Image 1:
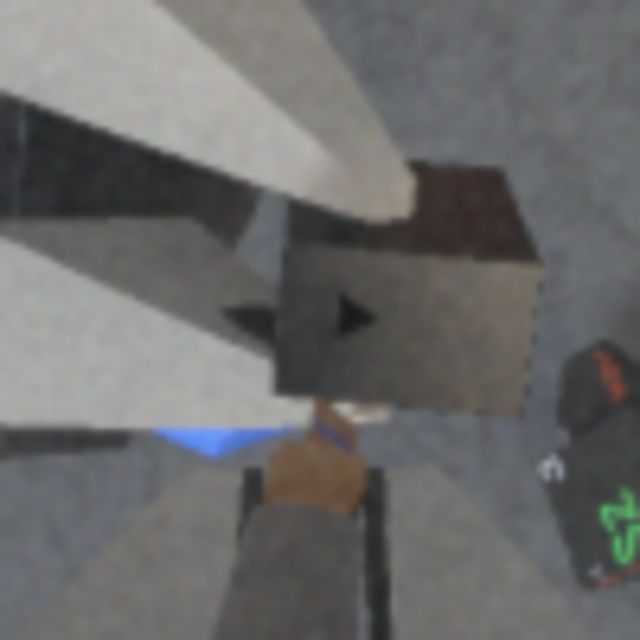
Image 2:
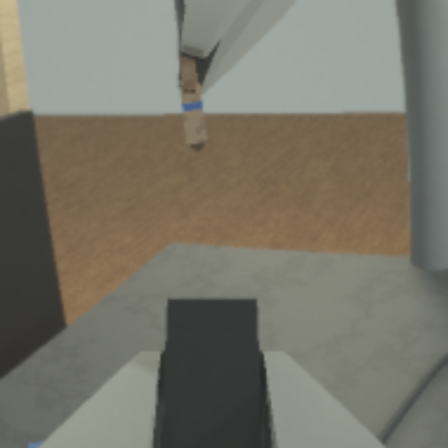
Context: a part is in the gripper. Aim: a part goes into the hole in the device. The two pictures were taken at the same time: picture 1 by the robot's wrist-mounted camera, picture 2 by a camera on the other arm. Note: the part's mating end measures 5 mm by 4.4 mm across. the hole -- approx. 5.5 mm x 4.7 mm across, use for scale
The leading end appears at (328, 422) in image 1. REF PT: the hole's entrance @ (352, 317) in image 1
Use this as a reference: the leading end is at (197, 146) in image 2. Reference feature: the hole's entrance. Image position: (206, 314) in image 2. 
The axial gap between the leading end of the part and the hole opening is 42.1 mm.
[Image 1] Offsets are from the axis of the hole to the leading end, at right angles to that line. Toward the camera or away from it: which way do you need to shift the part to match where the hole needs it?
Away

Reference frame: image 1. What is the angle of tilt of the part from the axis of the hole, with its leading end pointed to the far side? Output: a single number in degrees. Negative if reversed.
7

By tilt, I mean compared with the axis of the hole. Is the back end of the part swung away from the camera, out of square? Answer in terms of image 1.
No

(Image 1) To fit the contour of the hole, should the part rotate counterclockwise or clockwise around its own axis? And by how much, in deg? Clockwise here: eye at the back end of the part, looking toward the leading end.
Hard to tell from this view: somewhere between 9° clockwise and 23° counterclockwise. A closer look or another angle would help.
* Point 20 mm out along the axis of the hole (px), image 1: (355, 373)
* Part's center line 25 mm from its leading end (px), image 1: (314, 492)
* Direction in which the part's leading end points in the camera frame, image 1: [0.05, 0.09, 0.99]
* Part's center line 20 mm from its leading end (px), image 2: (189, 82)
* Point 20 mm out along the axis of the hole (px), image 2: (207, 233)
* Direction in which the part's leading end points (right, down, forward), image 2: [0.11, 0.78, -0.61]
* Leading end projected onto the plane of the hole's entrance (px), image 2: (195, 308)
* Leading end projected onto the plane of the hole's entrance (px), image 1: (327, 294)

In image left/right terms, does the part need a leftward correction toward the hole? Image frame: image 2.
No

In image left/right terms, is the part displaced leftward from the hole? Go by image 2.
Yes

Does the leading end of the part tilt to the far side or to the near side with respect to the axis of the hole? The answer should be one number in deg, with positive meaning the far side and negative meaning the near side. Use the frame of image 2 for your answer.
3
